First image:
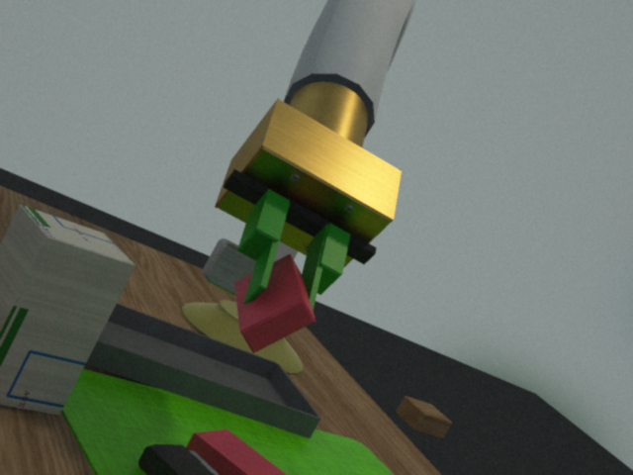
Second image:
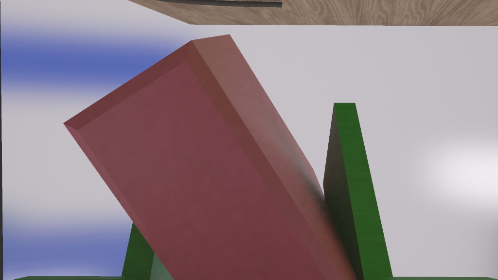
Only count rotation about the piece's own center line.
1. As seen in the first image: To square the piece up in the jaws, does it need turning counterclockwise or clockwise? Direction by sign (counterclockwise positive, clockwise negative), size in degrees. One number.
32

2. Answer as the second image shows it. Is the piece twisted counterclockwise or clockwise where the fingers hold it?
Counterclockwise

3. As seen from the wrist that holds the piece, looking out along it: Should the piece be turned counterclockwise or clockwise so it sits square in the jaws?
Clockwise
